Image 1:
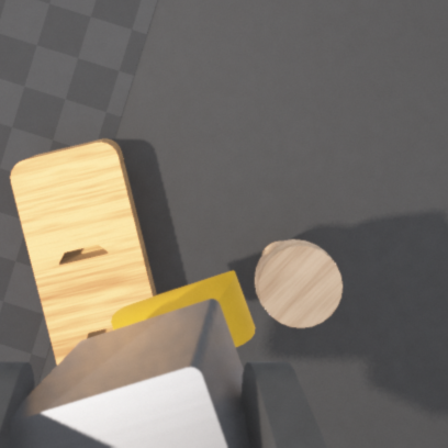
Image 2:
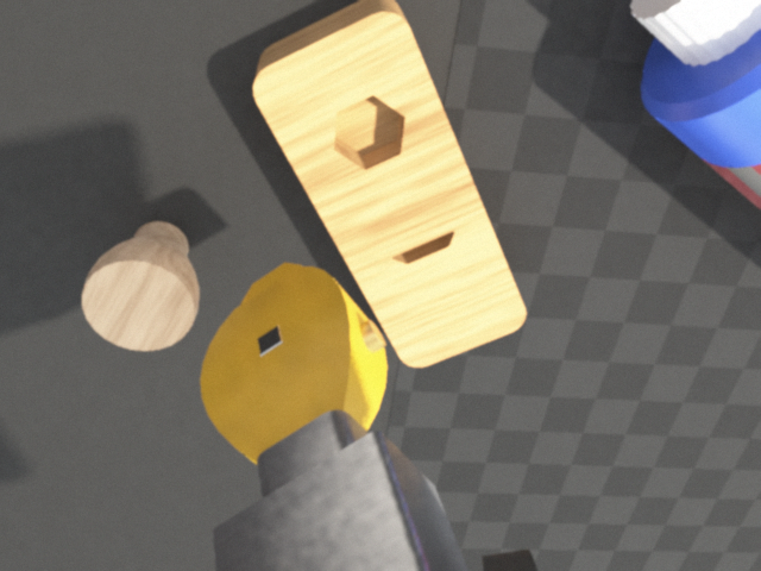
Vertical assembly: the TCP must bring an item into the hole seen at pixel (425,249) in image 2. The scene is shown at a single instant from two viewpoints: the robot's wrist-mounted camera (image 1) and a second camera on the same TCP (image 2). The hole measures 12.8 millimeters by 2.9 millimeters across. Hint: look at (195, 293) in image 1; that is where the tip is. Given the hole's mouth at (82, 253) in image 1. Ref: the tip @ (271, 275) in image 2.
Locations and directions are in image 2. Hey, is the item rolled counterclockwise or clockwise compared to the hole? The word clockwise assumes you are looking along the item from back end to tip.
counterclockwise
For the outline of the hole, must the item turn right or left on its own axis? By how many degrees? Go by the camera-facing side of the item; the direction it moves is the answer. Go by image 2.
7 degrees right
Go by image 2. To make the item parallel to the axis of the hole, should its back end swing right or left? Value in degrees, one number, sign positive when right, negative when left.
-10
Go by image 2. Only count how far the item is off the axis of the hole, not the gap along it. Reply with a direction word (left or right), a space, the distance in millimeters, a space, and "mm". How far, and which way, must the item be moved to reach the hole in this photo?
right 28.4 mm
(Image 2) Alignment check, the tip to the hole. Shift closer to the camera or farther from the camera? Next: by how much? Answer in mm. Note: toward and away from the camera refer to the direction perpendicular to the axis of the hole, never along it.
3.3 mm farther
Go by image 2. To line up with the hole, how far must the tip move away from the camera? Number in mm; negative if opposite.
3.3
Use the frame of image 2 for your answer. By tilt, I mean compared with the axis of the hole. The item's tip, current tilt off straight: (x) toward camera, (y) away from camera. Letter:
x
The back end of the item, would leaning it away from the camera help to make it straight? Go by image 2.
No
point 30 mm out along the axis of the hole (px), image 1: (63, 292)
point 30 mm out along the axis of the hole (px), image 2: (451, 346)
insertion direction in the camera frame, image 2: [-0.07, -0.54, 0.84]
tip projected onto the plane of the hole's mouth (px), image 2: (273, 248)
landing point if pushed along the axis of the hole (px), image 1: (193, 281)
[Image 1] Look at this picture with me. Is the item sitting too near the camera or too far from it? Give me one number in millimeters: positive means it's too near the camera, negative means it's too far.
-3.2 mm
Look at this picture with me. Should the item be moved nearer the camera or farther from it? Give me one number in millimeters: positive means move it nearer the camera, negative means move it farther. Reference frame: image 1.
+3.2 mm
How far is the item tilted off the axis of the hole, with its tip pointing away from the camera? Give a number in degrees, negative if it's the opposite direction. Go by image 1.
4
